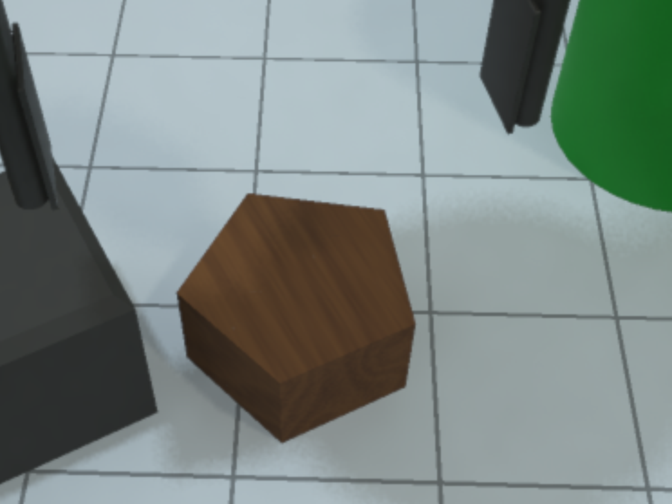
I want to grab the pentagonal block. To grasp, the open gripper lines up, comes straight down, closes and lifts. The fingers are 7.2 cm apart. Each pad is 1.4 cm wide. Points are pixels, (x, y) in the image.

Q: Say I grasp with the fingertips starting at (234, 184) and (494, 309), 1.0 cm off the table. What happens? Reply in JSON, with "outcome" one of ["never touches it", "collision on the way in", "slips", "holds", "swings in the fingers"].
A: {"outcome": "slips"}
